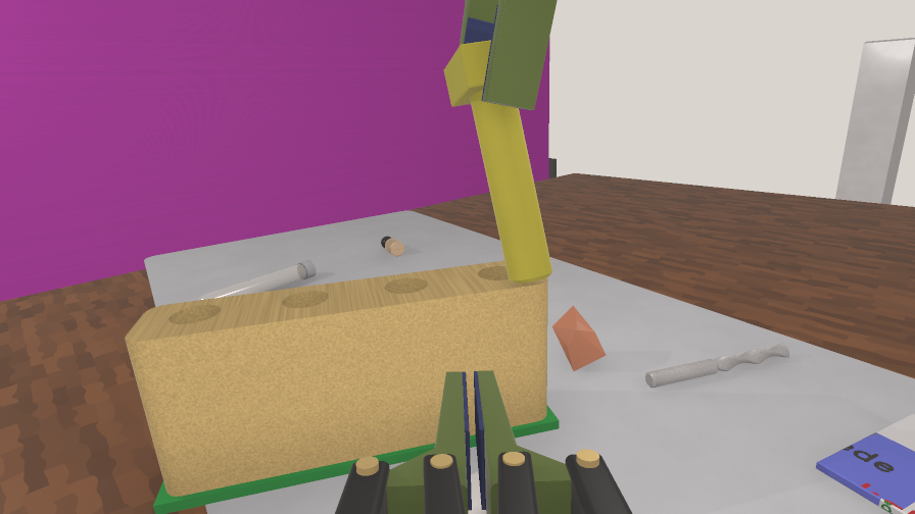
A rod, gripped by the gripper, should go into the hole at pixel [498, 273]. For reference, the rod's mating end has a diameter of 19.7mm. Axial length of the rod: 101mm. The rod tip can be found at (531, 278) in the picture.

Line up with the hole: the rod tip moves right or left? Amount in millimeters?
15.2 mm left

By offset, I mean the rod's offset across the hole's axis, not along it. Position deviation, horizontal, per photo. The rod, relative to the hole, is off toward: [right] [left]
Right

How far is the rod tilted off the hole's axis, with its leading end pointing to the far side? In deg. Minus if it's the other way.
-12.6

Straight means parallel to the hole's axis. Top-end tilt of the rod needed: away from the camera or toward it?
The top end needs tilting 12.6° toward the camera.

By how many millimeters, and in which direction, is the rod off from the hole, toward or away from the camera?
17.4 mm toward the camera

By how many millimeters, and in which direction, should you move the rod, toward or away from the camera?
17.4 mm away from the camera

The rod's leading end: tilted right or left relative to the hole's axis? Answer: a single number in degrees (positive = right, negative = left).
11.2

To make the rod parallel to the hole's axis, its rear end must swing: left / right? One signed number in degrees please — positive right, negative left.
11.2

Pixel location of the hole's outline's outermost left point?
(477, 273)

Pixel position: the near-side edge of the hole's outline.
(497, 280)

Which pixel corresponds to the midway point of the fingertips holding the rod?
(490, 105)

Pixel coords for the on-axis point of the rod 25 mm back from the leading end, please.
(519, 224)
